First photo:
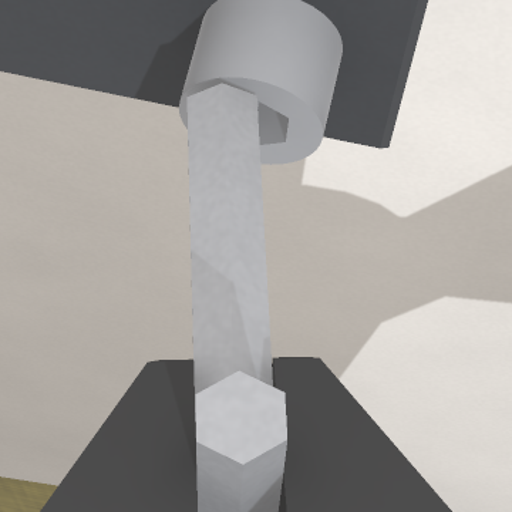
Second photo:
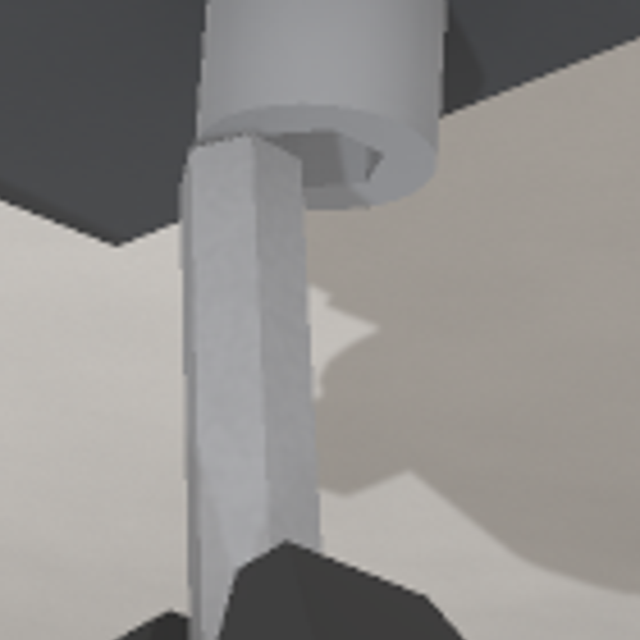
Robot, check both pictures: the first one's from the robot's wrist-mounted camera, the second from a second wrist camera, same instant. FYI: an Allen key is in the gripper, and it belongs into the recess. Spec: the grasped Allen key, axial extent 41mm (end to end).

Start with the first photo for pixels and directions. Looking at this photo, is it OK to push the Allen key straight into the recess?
Not yet. Tilt the Allen key's back end 14 deg to the left and 7 deg further from the camera, pivoting on its tip. Shift the Allen key 3 mm to the right and 3 mm further from the camera. Then guide it straight in.
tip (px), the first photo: [221, 105]
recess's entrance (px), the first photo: [250, 122]
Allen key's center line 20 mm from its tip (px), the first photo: [229, 297]
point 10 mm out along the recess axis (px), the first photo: [226, 215]
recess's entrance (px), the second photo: [315, 159]
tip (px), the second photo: [239, 168]
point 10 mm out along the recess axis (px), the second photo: [303, 328]
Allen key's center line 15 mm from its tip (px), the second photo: [248, 395]
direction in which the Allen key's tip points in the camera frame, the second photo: [-0.02, -0.89, 0.46]
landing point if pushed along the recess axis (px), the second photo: [240, 153]
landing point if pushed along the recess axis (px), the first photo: [223, 96]
